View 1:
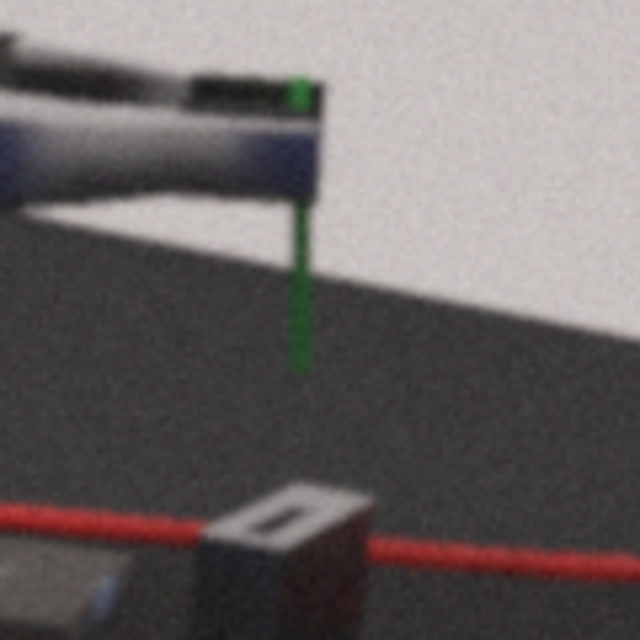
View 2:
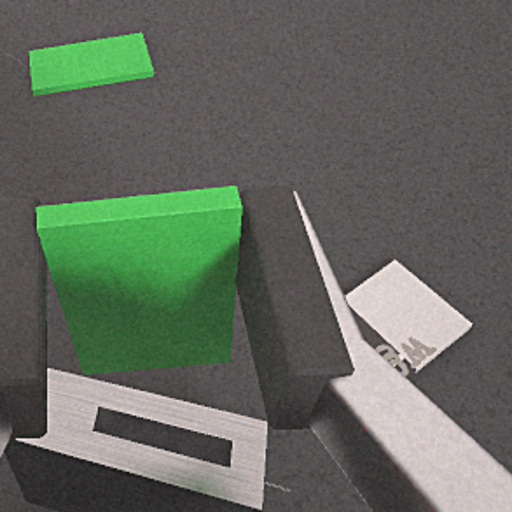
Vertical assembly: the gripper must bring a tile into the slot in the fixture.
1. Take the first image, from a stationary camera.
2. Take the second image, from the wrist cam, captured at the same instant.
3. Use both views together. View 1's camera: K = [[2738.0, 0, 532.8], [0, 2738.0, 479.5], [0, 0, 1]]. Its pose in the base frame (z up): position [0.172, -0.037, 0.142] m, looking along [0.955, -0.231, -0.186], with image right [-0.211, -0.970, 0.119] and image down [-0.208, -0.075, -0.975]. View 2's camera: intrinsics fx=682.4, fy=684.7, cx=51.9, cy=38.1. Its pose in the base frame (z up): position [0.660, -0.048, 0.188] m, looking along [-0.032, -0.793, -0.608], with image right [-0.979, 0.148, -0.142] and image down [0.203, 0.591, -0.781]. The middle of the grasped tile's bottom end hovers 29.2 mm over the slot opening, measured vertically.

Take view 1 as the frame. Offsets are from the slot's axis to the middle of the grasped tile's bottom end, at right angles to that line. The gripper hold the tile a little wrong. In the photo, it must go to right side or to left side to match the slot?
Left side

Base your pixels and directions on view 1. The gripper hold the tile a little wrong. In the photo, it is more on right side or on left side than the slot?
Right side

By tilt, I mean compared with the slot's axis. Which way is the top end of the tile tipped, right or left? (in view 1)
It's tipped left.

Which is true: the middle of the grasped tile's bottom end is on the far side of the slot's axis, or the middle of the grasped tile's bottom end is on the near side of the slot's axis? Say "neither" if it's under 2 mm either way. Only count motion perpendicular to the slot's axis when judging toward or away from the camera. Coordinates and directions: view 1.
neither

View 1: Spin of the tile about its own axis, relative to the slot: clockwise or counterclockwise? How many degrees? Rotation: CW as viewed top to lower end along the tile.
Counterclockwise, 18°

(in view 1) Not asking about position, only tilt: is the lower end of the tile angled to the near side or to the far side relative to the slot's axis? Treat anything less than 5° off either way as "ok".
ok
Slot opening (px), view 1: (280, 520)
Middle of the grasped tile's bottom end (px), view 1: (301, 362)
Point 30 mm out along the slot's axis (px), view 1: (297, 356)
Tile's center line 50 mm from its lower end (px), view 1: (300, 77)
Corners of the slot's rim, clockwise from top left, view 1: (241, 531), (291, 506), (317, 510), (268, 536)
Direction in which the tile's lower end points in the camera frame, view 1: [-0.01, 0.98, 0.18]
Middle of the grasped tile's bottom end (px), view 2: (155, 359)
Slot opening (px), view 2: (161, 435)
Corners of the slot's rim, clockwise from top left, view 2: (98, 406), (232, 440), (230, 468), (92, 430)
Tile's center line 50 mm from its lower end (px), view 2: (136, 206)
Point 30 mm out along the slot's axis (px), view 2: (153, 362)
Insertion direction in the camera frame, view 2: [0.14, 0.78, 0.61]
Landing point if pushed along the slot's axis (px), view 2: (162, 431)
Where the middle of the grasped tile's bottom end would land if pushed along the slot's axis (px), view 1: (285, 521)

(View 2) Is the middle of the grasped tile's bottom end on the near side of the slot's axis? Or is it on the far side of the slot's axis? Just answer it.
Far side
